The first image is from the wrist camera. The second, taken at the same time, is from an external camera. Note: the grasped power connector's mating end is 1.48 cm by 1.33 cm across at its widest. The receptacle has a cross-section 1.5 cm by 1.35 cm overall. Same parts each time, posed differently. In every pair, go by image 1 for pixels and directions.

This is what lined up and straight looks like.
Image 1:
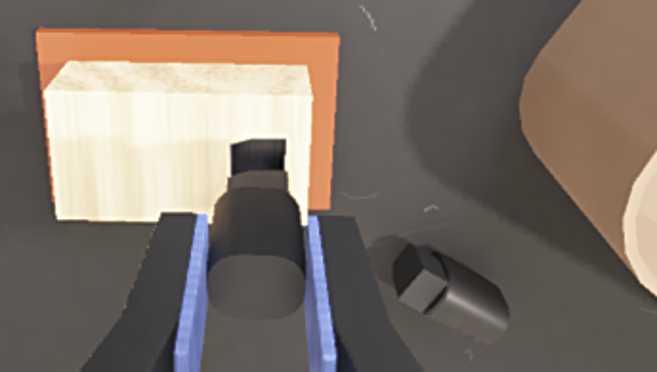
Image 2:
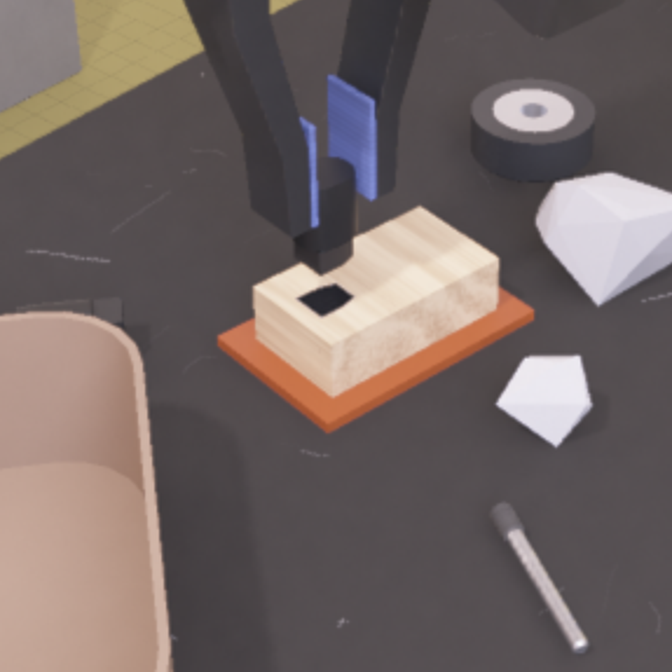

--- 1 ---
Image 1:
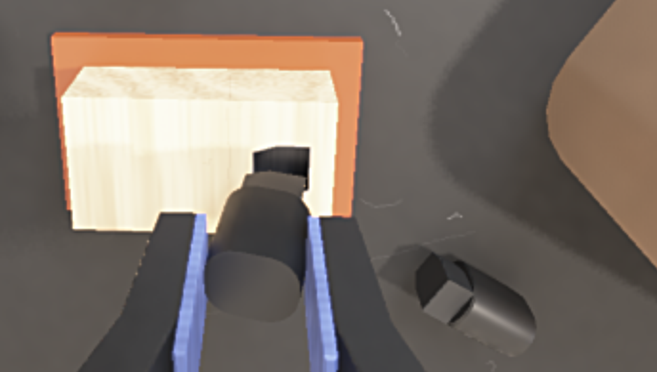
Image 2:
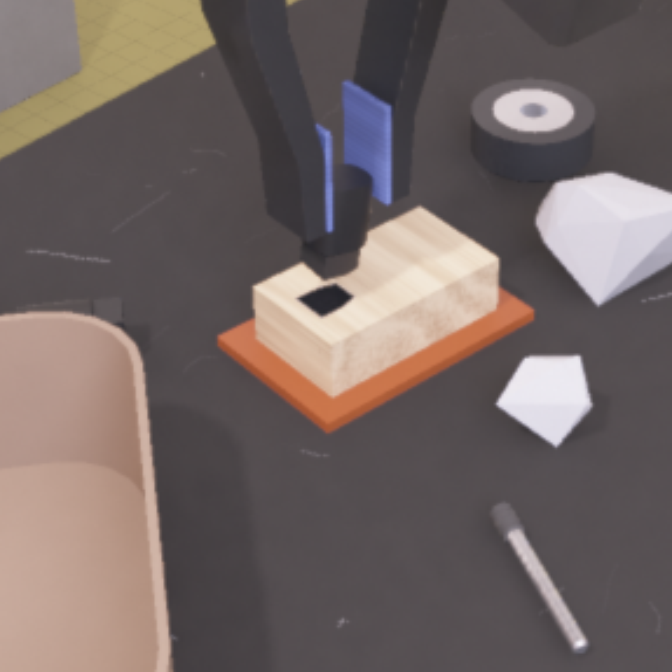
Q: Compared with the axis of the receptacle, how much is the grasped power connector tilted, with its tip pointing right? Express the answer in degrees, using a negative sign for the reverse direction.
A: 9
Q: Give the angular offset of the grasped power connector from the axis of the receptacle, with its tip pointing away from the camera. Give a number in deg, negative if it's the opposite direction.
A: 1
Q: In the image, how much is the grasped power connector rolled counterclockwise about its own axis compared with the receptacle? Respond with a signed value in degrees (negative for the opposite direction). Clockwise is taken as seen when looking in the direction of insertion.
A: -5
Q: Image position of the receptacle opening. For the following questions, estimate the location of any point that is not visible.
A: (281, 168)
